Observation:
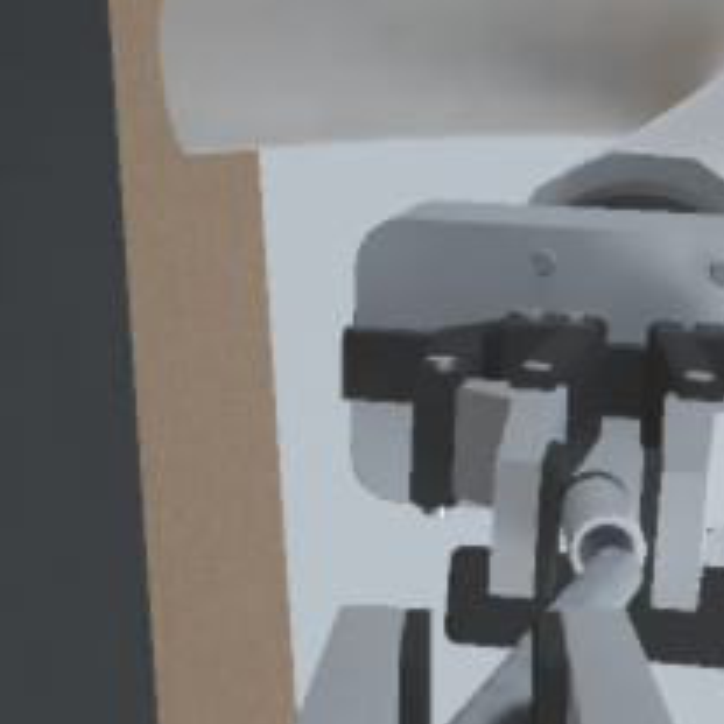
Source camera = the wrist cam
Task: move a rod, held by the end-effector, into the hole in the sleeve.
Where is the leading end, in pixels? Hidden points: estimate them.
(615, 573)
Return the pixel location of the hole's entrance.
(606, 551)
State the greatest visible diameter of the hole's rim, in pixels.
58 px
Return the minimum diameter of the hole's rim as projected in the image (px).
55 px
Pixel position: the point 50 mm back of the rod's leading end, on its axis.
(508, 706)
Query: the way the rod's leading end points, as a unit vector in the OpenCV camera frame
[0.29, -0.24, 0.93]
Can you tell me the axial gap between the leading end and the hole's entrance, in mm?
11.5 mm
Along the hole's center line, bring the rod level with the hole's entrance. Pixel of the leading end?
(608, 547)
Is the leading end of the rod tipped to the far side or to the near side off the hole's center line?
Far side
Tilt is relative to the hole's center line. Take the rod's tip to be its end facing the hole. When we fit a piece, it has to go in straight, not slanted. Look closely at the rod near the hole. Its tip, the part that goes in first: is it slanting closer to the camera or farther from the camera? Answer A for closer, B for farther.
B
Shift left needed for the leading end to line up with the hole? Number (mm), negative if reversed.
0.3
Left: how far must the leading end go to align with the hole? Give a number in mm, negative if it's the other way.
0.3
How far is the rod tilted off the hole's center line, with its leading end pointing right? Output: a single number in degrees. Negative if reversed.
15
